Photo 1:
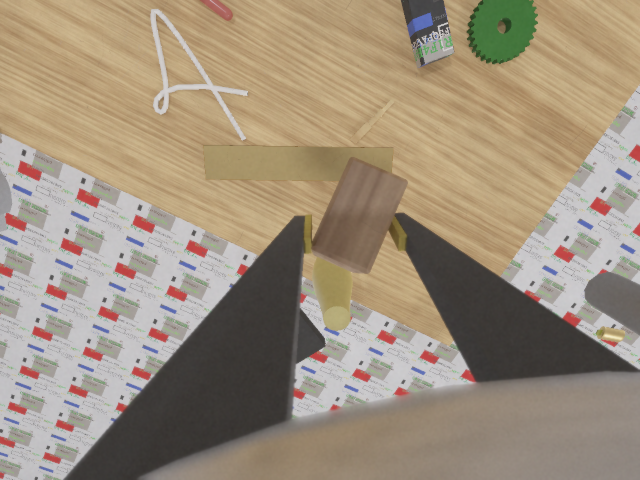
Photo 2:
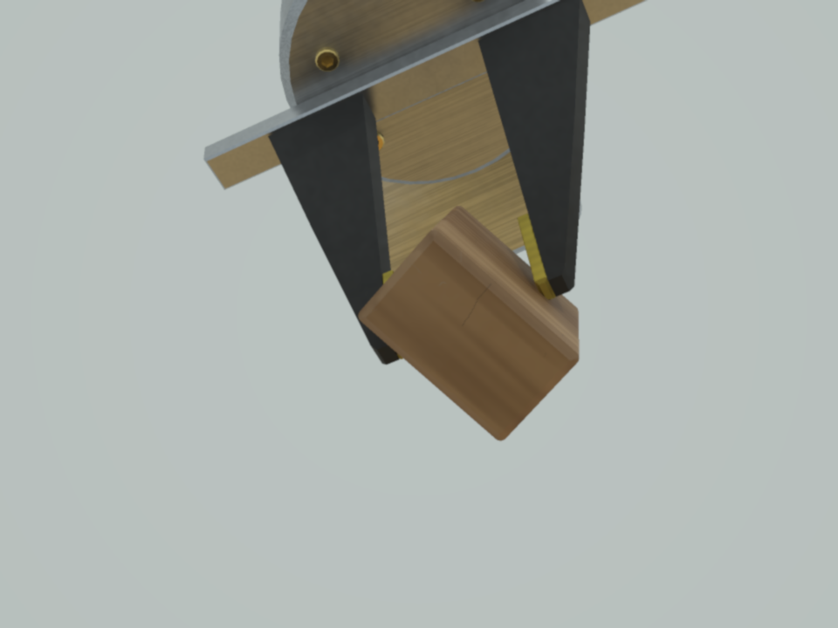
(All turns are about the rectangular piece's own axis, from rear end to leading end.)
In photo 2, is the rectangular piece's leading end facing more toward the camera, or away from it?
toward

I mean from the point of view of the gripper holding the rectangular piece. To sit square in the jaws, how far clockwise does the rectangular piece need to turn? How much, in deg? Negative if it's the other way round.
-25.7

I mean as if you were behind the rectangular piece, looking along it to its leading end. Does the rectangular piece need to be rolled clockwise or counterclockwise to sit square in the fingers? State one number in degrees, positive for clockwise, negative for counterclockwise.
-25.7
